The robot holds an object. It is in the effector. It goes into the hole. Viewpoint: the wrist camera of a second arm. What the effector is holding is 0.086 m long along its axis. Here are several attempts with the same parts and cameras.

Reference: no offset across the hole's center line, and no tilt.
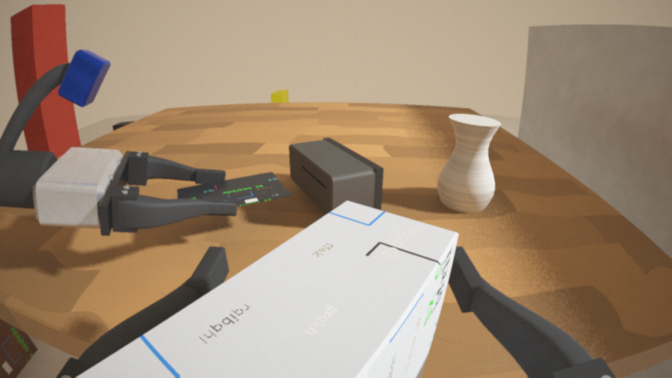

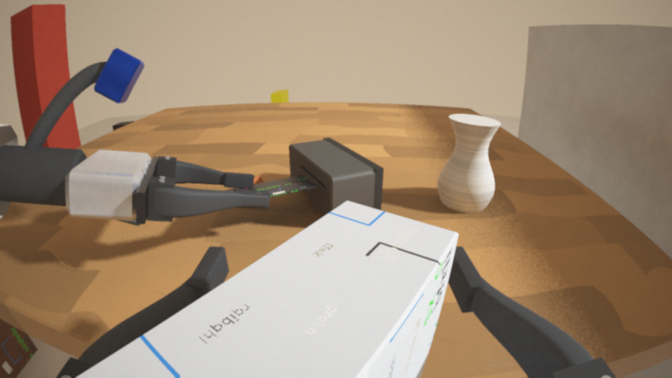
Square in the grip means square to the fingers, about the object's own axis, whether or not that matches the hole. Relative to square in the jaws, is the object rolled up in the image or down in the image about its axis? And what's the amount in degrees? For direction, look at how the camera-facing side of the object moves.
up, 6 deg

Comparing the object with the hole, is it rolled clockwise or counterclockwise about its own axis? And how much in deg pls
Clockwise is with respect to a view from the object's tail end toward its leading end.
counterclockwise, 12 deg
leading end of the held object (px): (309, 180)
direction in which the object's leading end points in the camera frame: [0.94, -0.20, 0.29]

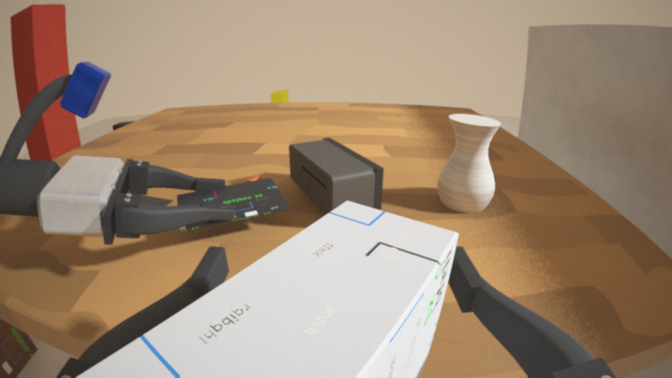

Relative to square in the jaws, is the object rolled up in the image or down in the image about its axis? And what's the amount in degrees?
down, 6 deg

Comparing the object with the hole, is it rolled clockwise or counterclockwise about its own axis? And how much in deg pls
clockwise, 6 deg
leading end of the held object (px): (280, 192)
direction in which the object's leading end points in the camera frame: [0.90, -0.18, 0.40]

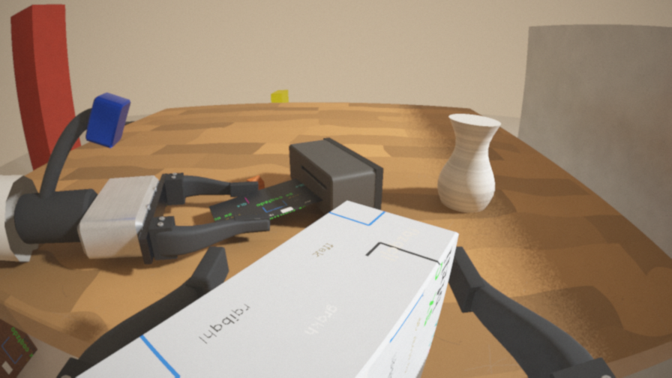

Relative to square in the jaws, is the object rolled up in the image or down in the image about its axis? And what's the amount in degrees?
0 deg

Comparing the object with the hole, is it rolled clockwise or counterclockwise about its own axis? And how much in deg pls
0 deg
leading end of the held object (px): (308, 188)
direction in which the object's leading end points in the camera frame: [0.86, -0.30, 0.41]

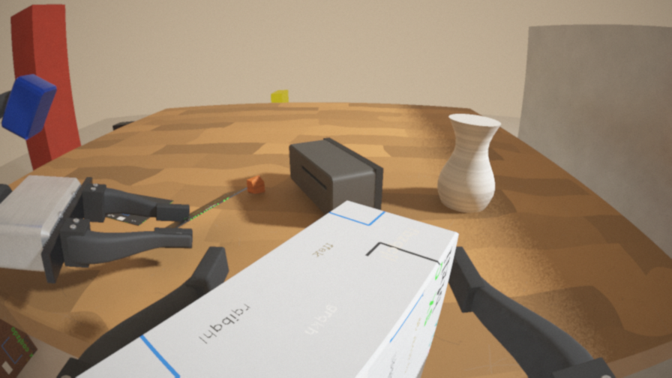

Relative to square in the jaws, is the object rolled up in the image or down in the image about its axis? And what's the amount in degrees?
up, 21 deg

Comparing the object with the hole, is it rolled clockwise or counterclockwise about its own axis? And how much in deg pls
counterclockwise, 23 deg
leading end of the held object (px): (235, 191)
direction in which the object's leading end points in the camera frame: [0.69, -0.45, 0.57]

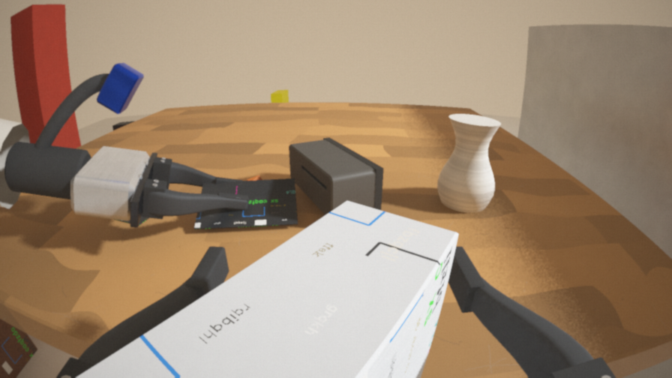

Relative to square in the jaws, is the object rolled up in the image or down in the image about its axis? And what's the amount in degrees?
down, 21 deg

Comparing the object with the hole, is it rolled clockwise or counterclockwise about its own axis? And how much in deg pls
clockwise, 21 deg
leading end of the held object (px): (296, 199)
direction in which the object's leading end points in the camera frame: [0.99, -0.05, 0.14]
